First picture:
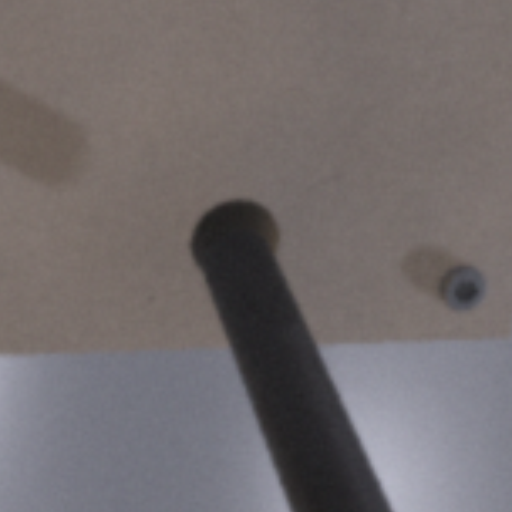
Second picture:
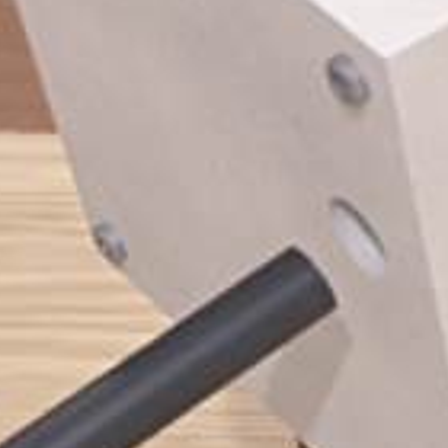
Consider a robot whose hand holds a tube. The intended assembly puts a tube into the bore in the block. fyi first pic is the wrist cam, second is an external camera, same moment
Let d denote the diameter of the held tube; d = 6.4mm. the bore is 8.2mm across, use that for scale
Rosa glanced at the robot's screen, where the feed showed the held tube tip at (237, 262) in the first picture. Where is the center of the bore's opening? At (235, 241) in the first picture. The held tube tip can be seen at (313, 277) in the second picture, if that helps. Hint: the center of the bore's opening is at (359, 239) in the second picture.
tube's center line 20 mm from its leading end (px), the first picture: (276, 356)
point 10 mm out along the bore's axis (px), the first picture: (262, 283)
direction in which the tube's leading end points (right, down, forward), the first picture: [0.00, -0.41, 0.91]
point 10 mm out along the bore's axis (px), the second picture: (256, 301)
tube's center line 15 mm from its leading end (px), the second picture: (158, 384)
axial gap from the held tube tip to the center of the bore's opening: 4.8 mm
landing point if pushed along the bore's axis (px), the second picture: (362, 248)
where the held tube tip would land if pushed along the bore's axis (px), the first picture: (225, 243)
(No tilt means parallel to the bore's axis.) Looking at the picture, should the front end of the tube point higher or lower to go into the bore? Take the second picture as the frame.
lower
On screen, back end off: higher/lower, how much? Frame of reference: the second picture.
Lower, 3°
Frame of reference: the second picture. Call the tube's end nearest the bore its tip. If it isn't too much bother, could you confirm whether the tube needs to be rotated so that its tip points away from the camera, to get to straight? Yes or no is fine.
Yes
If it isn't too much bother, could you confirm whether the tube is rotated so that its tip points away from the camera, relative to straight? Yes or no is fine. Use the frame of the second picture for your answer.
No
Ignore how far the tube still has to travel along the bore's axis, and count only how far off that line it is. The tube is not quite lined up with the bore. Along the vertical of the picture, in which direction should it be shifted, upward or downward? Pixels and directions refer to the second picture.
Upward
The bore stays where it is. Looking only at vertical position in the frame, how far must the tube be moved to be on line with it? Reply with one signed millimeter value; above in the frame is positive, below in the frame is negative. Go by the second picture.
+0.7 mm
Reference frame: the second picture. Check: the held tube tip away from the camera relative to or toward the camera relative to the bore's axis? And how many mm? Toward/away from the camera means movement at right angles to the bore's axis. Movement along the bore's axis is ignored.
0.6 mm away
